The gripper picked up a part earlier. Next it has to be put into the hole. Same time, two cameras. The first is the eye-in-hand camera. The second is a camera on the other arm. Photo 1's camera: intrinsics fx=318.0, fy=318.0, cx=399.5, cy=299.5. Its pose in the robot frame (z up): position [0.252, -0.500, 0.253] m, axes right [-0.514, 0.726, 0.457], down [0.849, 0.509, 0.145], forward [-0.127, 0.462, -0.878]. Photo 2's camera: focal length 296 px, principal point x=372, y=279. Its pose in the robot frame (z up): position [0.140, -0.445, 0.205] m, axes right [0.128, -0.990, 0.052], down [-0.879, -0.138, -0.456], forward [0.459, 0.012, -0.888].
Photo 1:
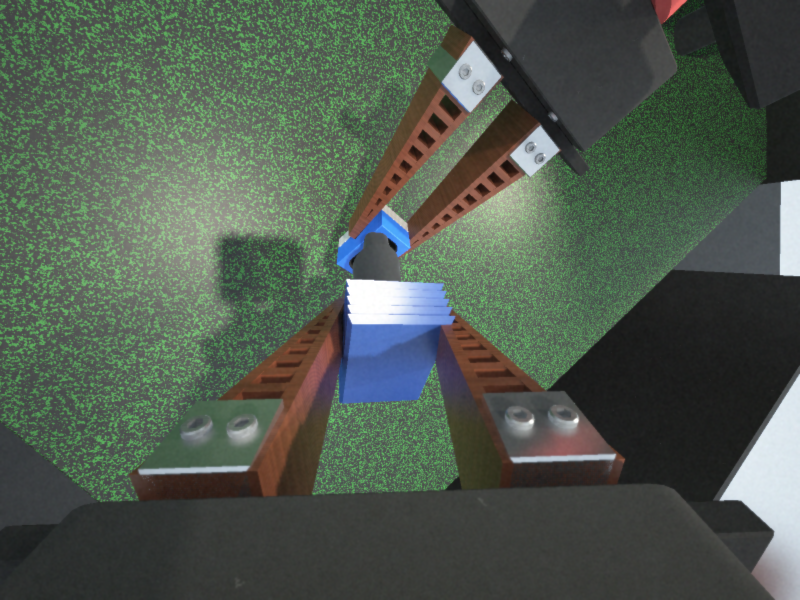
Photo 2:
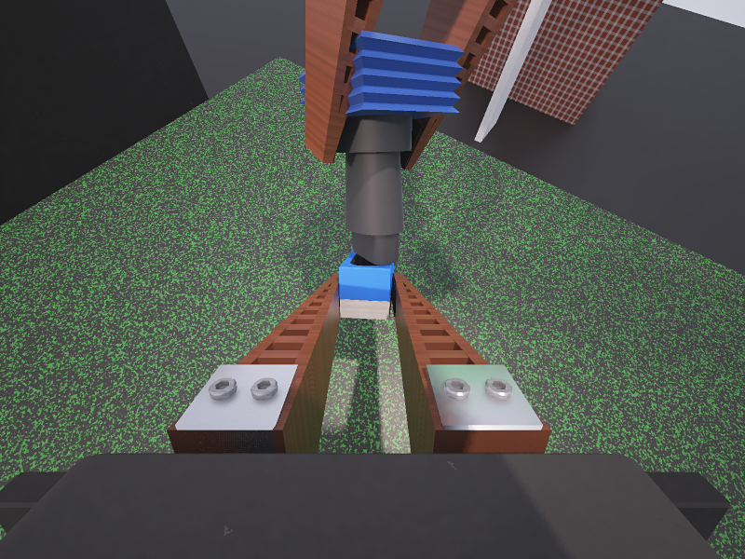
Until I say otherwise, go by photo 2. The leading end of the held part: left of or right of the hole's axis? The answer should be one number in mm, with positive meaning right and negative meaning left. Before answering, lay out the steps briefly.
Leading end at x=374, y=255, hole at x=369, y=257
Gap along the axis ≈ 1.9 mm
Pushed straight in, it lands at x=374, y=259
Its miss has a component of 4.8 px right
Scale that way ≈ 2.08 px/mm
Offset = 4.8 / 2.08 = 2.3 mm
Answer: +2.3

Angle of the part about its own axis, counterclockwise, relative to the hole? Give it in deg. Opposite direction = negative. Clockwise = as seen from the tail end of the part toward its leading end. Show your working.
Across its leading end, its midline runs from x=363, y=257 to x=385, y=252
Matched to the hole, that would run from x=361, y=255 to x=387, y=255
So it's rolled about 36° counterclockwise
Answer: +36

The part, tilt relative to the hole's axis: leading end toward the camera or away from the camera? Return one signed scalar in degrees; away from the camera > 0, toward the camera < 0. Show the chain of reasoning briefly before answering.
If it were straight, the part would be seen about 76° from end-on
It's seen about 71° from end-on
Its tail end leans 76 - 71 = 5° toward the camera, so its leading end points away from the camera
Answer: +5

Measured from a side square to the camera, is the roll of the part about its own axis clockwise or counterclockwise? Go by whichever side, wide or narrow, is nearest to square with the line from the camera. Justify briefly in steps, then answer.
Across its leading end, its midline runs from x=363, y=257 to x=385, y=252
Square to the camera, that would run from x=361, y=255 to x=387, y=254
So it's rolled about 29° counterclockwise
Answer: counterclockwise

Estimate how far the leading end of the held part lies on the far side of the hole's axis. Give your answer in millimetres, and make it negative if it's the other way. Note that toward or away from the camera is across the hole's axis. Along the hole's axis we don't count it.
-3.6

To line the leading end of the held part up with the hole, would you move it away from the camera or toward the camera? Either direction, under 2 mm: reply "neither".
away

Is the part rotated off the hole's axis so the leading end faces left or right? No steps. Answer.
right

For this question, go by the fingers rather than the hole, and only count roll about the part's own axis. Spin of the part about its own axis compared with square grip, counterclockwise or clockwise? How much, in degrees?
11° clockwise
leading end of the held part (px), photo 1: x=373, y=252
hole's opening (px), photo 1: x=372, y=256
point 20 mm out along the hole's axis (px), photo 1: x=373, y=281
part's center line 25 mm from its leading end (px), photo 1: x=377, y=282
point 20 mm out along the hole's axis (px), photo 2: x=369, y=215
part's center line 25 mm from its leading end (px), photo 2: x=373, y=201
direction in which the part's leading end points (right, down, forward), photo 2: [0.03, 0.91, 0.41]
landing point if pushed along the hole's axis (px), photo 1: x=373, y=250
